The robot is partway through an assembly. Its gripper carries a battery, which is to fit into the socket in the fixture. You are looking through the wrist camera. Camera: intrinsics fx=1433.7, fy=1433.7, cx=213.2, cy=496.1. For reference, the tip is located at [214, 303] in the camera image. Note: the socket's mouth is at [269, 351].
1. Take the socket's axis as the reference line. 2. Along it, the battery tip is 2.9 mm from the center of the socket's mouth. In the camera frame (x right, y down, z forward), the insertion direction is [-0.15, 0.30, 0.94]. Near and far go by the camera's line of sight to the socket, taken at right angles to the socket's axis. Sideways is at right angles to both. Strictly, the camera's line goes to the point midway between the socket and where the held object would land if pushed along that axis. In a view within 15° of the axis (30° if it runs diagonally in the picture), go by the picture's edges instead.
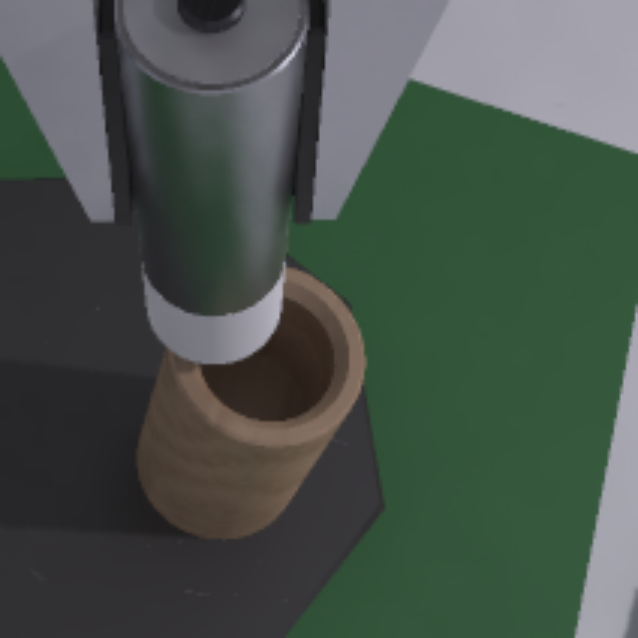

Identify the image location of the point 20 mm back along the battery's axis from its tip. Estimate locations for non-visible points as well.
[213, 210]
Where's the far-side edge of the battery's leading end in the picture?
[236, 247]
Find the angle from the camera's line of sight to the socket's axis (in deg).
26
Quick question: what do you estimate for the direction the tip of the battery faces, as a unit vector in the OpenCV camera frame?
[0.00, 0.31, 0.95]
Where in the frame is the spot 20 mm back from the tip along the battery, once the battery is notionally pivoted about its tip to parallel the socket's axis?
[245, 211]
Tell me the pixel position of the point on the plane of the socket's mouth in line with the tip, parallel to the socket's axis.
[210, 315]
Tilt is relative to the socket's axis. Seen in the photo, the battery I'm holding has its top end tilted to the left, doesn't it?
Yes
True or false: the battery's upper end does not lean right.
true
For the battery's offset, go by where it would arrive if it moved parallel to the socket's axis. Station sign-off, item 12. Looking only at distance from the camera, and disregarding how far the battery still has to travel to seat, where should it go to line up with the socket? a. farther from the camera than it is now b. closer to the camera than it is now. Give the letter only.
b
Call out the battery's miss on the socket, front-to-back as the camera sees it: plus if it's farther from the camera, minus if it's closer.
+1 mm
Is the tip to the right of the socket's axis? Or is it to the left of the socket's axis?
Left
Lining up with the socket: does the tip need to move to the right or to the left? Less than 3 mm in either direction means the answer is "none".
Right
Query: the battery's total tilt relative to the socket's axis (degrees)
9
